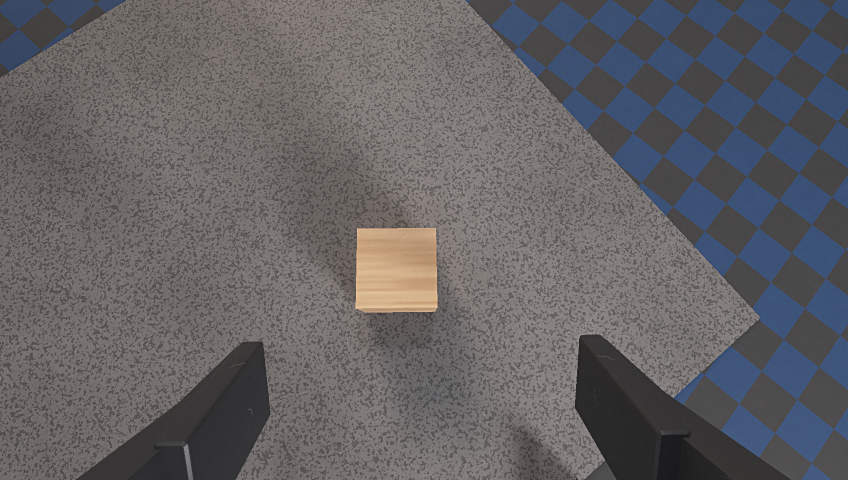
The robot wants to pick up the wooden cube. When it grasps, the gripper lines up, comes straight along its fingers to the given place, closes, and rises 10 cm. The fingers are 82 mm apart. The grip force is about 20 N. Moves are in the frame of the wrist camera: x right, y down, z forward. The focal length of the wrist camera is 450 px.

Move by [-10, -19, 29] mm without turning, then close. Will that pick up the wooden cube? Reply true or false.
false

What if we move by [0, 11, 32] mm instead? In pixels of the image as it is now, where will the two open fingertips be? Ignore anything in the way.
[301, 382] and [543, 377]

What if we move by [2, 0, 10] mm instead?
[287, 367] and [572, 361]

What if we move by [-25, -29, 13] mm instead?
[197, 267] and [476, 261]

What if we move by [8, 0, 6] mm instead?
[304, 372] and [598, 366]
